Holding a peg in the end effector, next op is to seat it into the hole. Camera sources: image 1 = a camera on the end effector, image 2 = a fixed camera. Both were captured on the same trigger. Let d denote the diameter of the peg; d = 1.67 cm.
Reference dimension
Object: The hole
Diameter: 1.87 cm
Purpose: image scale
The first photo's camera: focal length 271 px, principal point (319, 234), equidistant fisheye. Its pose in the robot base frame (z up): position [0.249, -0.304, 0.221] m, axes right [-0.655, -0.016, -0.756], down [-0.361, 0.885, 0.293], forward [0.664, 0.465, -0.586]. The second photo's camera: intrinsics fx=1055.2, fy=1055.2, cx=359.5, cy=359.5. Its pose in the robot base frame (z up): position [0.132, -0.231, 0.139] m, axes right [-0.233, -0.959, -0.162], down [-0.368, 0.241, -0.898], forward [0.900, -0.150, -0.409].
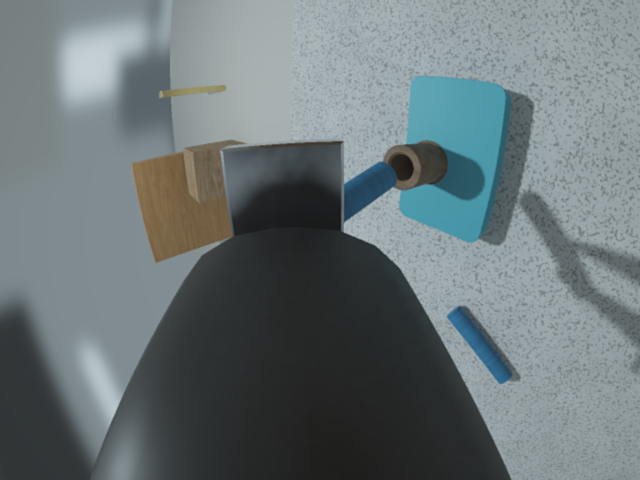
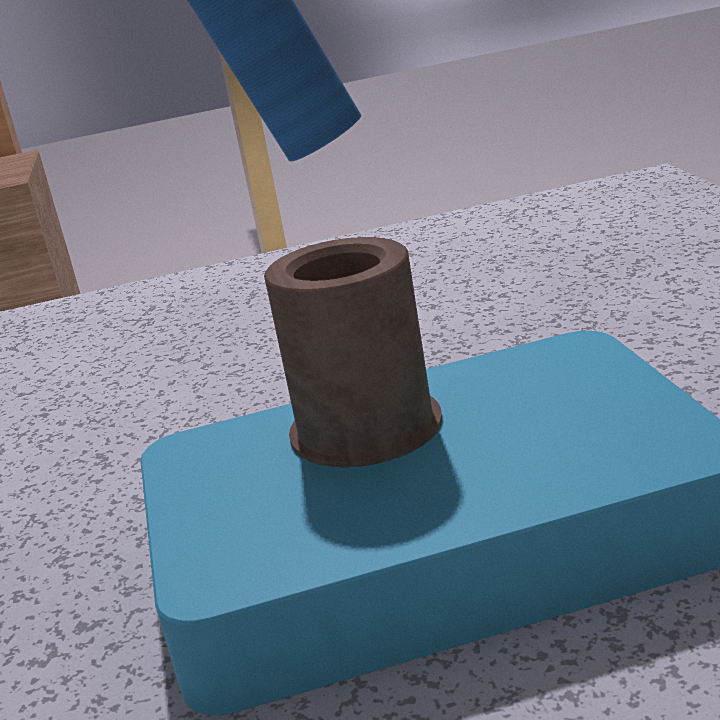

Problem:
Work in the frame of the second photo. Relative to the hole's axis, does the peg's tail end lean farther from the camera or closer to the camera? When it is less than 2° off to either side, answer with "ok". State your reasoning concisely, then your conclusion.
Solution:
If it were straight, the peg would be seen about 78° from end-on
It's seen about 81° from end-on
Its tail end leans 81 - 78 = 3° farther from the camera, so its leading end points closer to the camera
So: farther

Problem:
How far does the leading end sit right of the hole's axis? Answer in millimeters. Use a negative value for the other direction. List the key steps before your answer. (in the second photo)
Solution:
Leading end at (324, 137), hole at (335, 261)
Gap along the axis ≈ 27.8 mm
Pushed straight in, it lands at (348, 270)
Its miss has a component of 11.1 px right
Scale that way ≈ 4.79 px/mm
Offset = 11.1 / 4.79 = 2.3 mm
So: 2.3

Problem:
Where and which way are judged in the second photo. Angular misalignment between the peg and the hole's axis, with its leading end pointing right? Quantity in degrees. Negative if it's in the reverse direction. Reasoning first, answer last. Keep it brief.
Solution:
Leading end at (324, 137)
20 mm back along its center line: (268, 46)
If it were straight, that would be at (306, 32)
The difference has a component of 39.3 px left
At about 5.33 px/mm, that's 39.3 / 5.33 = 7.4 mm
Its tail end leans asin(7.4 / 20) = 22° that way, so its leading end points right
So: 22

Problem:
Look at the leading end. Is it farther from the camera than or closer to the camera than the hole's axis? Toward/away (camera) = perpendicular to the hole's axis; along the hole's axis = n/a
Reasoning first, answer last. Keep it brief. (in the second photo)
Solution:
The second photo: leading end at (324, 137), hole at (335, 261)
The first photo: leading end at (385, 174), hole at (400, 167)
Let g be the gap along the axis, d the offset away from the second photo's camera, and s the offset to the right in the second photo
s ≈ 2.3 mm
In the second photo it looks 24.0 mm out along the axis: 0.95 g + 0.32 d = 24.0
In the first photo it looks 2.0 mm across the axis (down is positive): -0.53 d - 0.85 s = 2.0
Solving: g = 27.8 mm, d = -7.5 mm
So: closer

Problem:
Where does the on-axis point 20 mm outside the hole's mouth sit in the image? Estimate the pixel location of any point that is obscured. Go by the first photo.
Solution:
(383, 171)

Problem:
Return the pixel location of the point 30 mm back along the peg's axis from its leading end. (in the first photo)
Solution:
(347, 200)

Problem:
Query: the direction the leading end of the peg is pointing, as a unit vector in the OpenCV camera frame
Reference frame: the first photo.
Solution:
[0.77, -0.55, 0.31]

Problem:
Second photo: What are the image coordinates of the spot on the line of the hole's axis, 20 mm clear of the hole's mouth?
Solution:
(318, 169)

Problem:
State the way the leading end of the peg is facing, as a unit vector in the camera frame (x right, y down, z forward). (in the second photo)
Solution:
[0.52, 0.79, 0.34]

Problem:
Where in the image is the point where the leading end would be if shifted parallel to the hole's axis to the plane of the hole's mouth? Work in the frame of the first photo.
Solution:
(410, 168)
